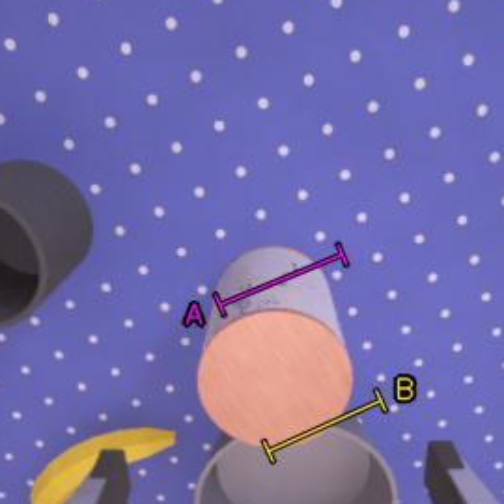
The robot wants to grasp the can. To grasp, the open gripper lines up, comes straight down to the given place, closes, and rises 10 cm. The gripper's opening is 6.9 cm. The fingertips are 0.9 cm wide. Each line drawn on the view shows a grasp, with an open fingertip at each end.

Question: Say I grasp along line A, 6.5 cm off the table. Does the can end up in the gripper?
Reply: No.
